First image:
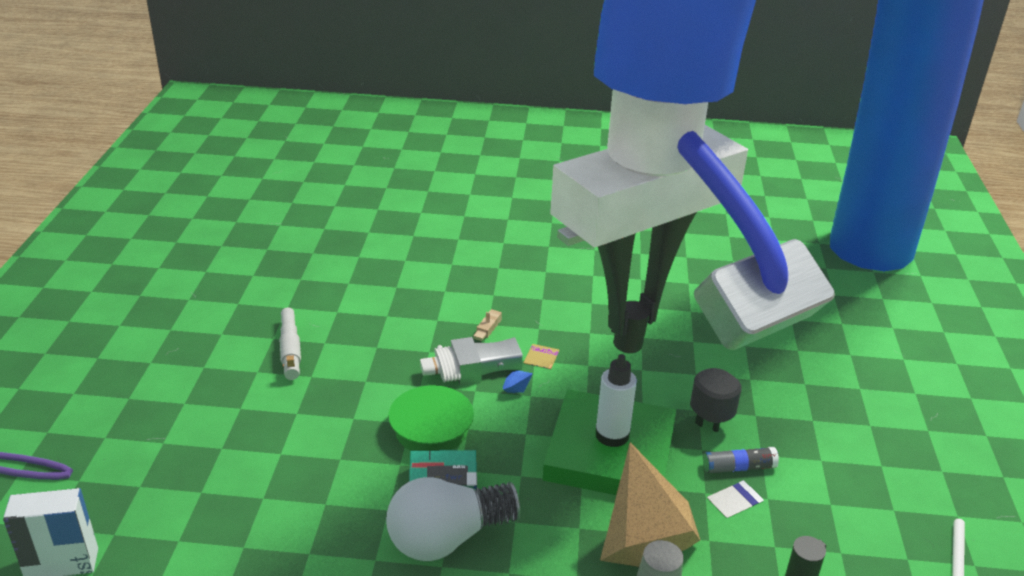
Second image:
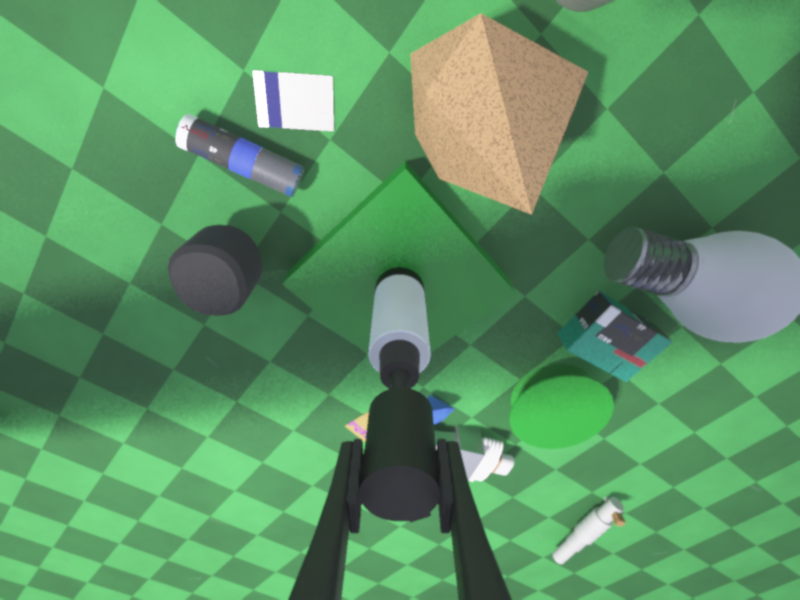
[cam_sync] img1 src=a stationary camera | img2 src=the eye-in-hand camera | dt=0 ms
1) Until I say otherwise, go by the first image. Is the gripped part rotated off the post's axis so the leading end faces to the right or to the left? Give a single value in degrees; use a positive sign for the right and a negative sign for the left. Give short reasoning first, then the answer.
Leading end at x=627, y=343
20 mm back along its center line: x=632, y=320
If it were straight, that would be at x=630, y=319
The difference has a component of 2.1 px to the right
At about 1.58 px/mm, that's 2.1 / 1.58 = 1.3 mm
Its tail end leans asin(1.3 / 20) = 4° that way, so its leading end points to the left
Answer: -4
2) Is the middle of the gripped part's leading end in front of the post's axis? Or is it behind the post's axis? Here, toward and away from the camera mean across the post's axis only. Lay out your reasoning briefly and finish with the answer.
The first image: leading end at x=627, y=343, post at x=621, y=356
The second image: leading end at x=400, y=412, post at x=399, y=391
Let g be the gap along the axis, d the offset away from the first image's camera, and s the offset to the right in the first image
s ≈ 2.9 mm
In the first image it looks 8.5 mm out along the axis: 0.78 g + 0.62 d = 8.5
In the second image it looks 0.4 mm across the axis (right is positive): -0.68 d - 0.73 s = 0.4
Solving: g = 13.8 mm, d = -3.7 mm
Answer: In front
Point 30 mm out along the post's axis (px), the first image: x=626, y=319
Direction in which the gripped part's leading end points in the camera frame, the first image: [-0.09, 0.78, 0.62]
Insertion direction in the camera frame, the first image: [-0.03, 0.82, 0.57]
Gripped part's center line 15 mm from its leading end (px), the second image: x=400, y=450
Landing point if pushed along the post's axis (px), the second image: x=400, y=381
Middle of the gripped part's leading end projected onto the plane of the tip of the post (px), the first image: x=625, y=360
